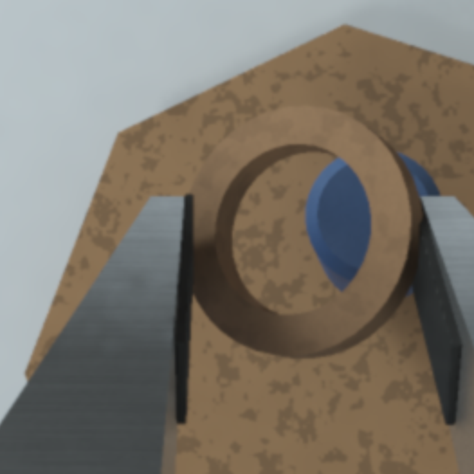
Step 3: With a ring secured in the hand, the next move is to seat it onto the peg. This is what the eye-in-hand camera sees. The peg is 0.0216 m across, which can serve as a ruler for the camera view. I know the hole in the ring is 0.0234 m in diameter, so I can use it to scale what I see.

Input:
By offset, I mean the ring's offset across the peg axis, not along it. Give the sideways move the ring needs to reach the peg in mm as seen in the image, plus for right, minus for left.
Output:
+9.3 mm
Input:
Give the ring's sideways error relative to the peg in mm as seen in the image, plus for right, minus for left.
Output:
-9.3 mm
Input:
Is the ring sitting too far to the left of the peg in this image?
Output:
Yes
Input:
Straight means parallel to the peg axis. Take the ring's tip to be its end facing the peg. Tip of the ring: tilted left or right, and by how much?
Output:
Right by 20.4°
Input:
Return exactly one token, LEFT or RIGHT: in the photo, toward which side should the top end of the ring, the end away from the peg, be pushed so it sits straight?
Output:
RIGHT
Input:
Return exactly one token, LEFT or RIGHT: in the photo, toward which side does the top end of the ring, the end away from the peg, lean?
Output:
LEFT
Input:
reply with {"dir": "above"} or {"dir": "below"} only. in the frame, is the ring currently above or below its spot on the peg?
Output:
{"dir": "below"}
